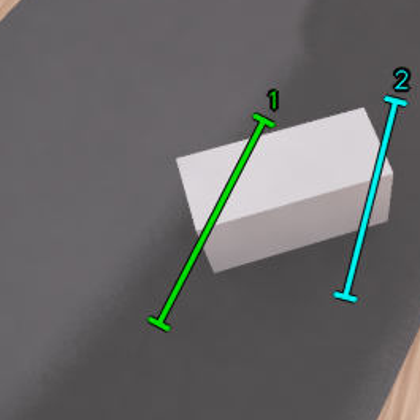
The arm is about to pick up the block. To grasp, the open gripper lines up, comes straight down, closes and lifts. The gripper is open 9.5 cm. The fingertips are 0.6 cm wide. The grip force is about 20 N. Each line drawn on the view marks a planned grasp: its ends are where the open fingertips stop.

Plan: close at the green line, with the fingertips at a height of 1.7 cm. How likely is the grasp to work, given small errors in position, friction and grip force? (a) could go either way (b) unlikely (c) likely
b
